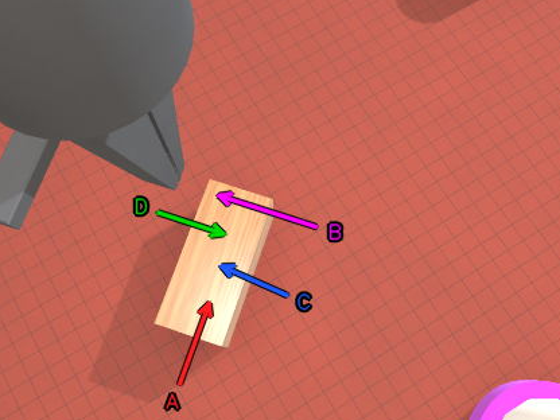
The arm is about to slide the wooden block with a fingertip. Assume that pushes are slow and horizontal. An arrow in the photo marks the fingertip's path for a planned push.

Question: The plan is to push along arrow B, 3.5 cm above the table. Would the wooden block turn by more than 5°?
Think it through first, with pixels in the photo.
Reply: The push goes from (315, 226) to (219, 195).
In the photo, it goes mostly left.
The center of mass is at (219, 265). Projected to the push's height, it's at (216, 261).
The push's line passes above the center of mass.
Pushing left, above the center of mass, turns it counterclockwise.
Answer: Yes.
